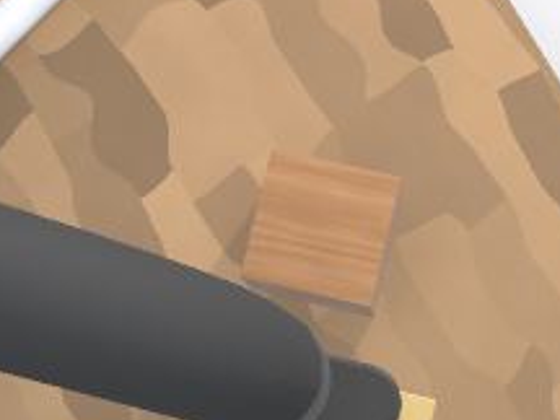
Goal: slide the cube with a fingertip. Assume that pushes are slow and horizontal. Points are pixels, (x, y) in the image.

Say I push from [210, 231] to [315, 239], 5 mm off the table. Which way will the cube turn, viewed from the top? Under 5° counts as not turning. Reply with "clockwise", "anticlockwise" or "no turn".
no turn
